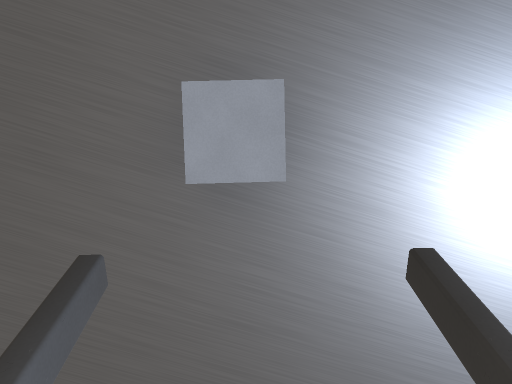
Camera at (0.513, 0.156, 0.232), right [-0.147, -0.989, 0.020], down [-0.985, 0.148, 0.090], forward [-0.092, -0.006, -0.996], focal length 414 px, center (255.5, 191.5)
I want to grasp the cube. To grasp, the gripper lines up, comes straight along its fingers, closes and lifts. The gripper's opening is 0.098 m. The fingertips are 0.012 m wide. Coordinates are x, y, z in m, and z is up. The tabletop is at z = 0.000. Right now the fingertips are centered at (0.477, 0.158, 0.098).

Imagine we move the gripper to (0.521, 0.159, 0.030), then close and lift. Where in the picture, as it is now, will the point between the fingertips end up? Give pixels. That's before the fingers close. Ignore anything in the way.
(238, 140)

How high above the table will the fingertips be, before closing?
0.030 m

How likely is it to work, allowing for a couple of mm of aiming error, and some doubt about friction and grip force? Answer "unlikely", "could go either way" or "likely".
likely

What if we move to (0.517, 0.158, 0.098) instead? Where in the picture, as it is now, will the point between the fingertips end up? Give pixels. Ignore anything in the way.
(239, 144)

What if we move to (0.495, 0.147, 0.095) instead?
(280, 204)
